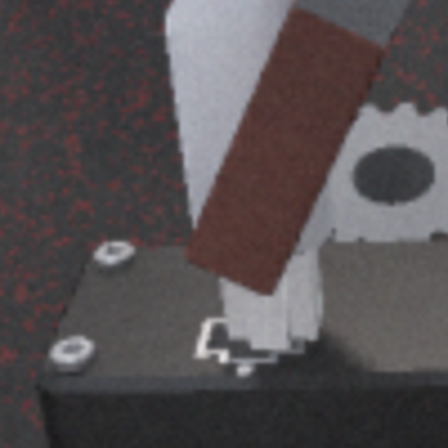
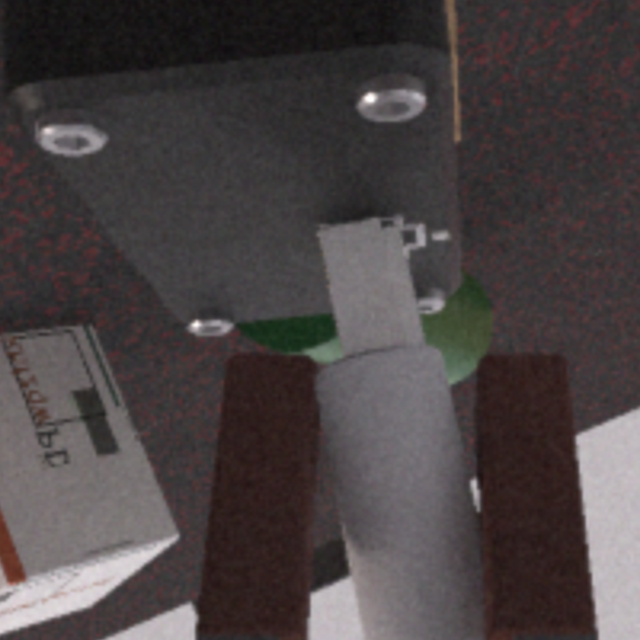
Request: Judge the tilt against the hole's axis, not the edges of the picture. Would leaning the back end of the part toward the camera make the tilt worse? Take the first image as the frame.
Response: Yes

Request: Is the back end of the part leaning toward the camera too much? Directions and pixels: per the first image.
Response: Yes

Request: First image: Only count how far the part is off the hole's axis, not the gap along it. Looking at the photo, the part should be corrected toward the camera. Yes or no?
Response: Yes

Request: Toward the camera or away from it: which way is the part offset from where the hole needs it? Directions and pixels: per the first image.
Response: Away

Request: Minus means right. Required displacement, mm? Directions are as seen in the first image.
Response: 3 mm

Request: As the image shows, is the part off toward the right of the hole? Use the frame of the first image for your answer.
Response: Yes

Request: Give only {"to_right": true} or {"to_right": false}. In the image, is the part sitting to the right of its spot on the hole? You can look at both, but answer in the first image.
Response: {"to_right": true}
